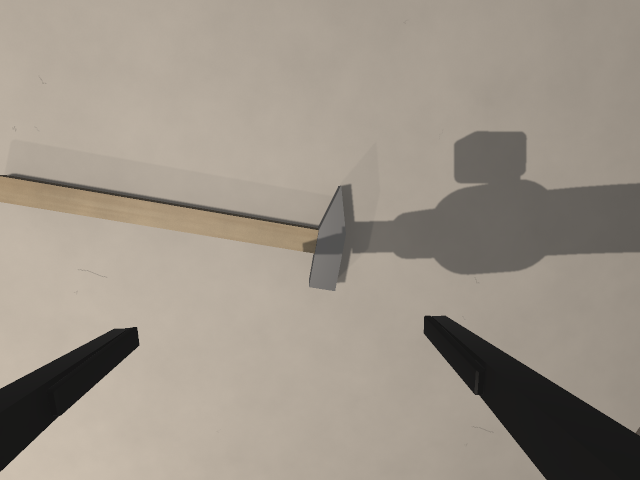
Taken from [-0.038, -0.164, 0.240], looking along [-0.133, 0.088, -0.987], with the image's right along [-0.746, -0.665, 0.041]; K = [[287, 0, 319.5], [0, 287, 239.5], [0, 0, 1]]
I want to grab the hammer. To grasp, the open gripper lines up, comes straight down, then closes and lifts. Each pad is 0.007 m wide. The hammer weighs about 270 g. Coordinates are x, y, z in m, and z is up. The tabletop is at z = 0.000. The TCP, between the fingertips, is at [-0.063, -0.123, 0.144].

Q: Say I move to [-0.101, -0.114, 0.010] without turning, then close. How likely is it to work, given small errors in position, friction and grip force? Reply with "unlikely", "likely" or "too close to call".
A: unlikely
